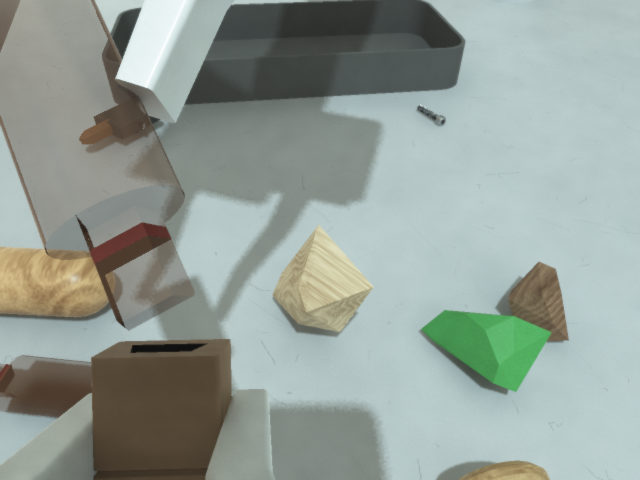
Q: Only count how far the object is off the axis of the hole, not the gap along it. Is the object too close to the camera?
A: Yes.
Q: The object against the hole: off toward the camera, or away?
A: toward the camera
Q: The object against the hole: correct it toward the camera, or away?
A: away
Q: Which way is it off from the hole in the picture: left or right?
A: Left
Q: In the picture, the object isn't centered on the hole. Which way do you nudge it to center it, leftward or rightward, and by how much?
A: Rightward, 1 mm
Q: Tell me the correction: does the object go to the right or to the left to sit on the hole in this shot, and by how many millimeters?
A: To the right, 1 millimeter
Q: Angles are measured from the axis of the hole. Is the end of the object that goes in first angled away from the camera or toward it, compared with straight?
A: toward
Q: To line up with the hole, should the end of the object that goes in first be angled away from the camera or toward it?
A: away
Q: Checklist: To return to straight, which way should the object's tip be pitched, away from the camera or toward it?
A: The tip should be pitched 25° away from the camera.
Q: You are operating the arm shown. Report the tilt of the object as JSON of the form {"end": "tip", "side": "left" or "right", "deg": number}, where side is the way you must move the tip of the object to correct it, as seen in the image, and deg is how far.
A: {"end": "tip", "side": "left", "deg": 19}
